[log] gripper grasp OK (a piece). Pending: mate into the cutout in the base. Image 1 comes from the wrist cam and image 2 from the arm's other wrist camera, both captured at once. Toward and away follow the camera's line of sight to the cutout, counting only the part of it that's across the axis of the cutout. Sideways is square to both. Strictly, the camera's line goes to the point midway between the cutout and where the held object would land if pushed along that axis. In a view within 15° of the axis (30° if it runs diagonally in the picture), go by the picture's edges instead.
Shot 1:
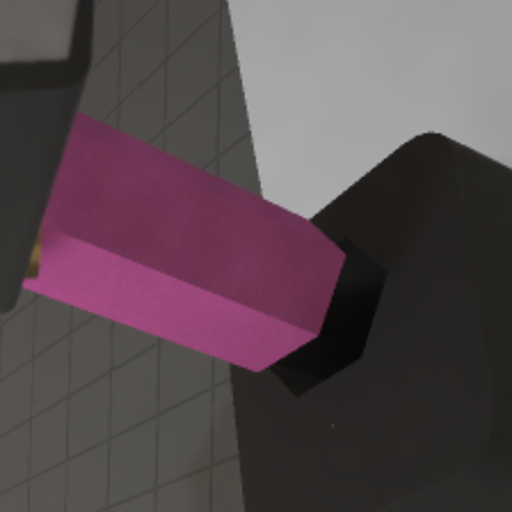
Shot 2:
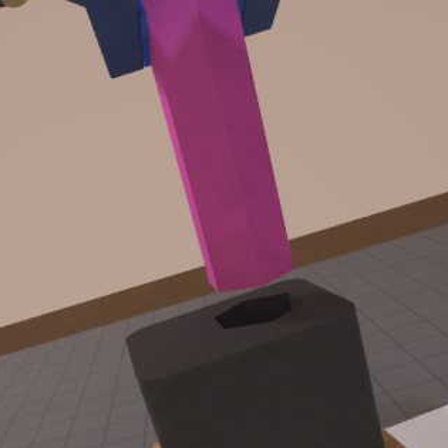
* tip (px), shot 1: (282, 297)
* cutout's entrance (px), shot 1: (320, 318)
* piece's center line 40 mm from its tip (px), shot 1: (54, 203)
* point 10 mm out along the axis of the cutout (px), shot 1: (270, 301)
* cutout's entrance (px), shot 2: (257, 310)
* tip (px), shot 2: (250, 276)
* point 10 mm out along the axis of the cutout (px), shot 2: (246, 270)
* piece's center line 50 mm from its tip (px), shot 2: (194, 44)
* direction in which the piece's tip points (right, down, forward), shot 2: [0.28, 0.90, 0.33]
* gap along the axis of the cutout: 8.6 mm
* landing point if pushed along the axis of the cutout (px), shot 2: (259, 310)
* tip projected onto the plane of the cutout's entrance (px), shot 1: (326, 312)
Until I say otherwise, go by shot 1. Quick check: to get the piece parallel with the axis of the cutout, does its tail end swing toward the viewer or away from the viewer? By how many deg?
away, 1 deg
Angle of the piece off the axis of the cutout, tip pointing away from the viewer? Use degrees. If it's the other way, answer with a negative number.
+1
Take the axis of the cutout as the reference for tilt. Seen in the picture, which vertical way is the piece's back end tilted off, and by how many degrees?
Up, 2°
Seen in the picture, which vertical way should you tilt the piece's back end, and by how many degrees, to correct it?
Down, 2°
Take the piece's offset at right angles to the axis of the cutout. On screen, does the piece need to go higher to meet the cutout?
No
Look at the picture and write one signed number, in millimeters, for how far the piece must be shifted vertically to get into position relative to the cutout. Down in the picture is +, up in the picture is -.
+0.9 mm
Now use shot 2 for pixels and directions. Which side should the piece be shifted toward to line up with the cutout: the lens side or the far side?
the far side
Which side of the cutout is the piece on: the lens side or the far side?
the lens side
